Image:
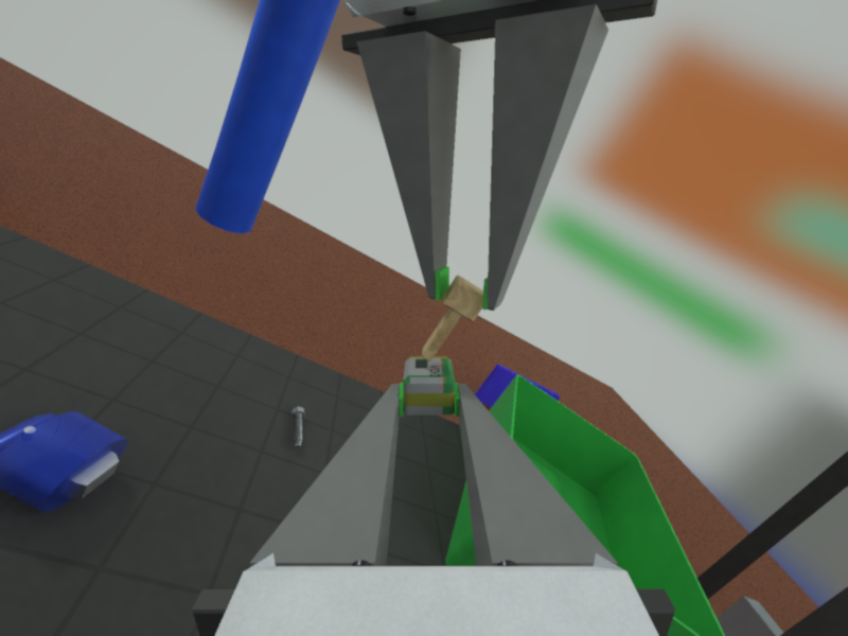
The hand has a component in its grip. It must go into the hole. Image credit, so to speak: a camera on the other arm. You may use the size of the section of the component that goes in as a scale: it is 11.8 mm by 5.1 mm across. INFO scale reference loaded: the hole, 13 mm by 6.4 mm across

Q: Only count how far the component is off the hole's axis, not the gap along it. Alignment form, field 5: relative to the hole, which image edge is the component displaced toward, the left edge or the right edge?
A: Right edge

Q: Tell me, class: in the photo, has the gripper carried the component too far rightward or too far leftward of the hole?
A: It has carried it too far rightward.

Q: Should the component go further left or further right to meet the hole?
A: left

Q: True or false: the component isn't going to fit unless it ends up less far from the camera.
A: False

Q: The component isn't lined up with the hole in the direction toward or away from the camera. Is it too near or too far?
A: Too near

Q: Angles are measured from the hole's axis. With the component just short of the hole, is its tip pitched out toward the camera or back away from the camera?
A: Back away from the camera

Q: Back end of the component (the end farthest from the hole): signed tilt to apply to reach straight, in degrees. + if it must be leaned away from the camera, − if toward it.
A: 4°

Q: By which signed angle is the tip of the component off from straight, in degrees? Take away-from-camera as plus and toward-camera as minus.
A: +4°

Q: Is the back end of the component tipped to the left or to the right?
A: right

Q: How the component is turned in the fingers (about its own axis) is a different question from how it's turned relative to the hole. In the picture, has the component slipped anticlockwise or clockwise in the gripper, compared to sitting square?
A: anticlockwise
